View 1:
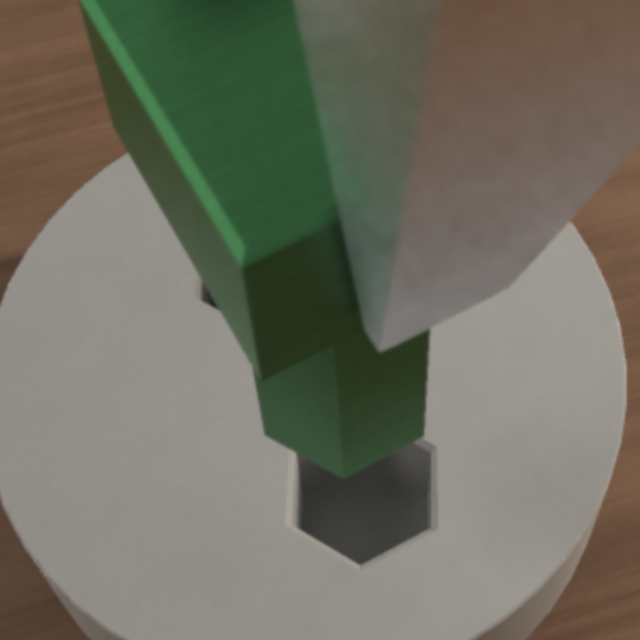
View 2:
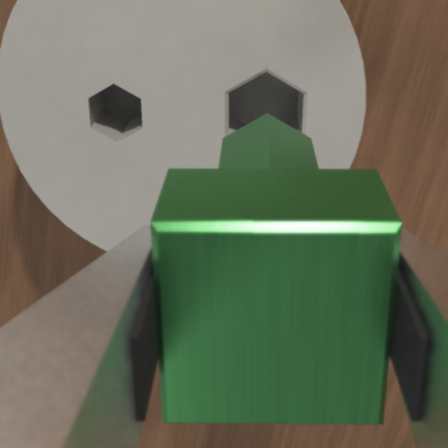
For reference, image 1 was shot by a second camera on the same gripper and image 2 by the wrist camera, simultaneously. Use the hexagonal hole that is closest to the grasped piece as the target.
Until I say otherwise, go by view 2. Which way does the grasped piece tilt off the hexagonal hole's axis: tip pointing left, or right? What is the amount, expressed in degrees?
0 degrees
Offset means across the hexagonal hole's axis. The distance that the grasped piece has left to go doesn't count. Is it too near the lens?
No
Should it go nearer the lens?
Yes
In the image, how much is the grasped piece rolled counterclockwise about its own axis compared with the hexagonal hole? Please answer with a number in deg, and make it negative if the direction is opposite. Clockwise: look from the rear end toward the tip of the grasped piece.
1
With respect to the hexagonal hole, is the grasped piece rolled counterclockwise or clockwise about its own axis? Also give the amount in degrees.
counterclockwise, 1 degree
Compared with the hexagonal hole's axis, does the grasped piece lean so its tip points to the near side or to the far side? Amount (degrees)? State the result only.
0 degrees
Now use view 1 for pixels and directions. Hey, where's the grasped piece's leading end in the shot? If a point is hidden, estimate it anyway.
(345, 397)
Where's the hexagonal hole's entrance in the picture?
(362, 486)
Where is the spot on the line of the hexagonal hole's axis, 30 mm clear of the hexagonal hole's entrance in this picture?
(358, 409)
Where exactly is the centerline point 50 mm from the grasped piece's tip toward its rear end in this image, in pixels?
(333, 202)
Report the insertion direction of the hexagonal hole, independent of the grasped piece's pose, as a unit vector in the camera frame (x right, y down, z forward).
[0.03, 0.51, 0.86]
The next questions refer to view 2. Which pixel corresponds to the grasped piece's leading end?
(266, 160)
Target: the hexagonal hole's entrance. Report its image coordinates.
(265, 115)
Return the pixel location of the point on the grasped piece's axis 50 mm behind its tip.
(270, 249)
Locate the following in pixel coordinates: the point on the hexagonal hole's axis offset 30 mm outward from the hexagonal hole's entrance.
(268, 147)
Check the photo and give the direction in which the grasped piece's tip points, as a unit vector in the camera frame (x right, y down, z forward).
[0.01, -0.39, 0.92]
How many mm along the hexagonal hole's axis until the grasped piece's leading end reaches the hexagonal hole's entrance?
35 mm
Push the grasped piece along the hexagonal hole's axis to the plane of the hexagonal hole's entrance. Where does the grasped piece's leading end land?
(263, 121)
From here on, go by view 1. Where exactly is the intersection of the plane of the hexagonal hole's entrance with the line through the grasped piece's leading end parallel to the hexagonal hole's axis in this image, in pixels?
(351, 488)
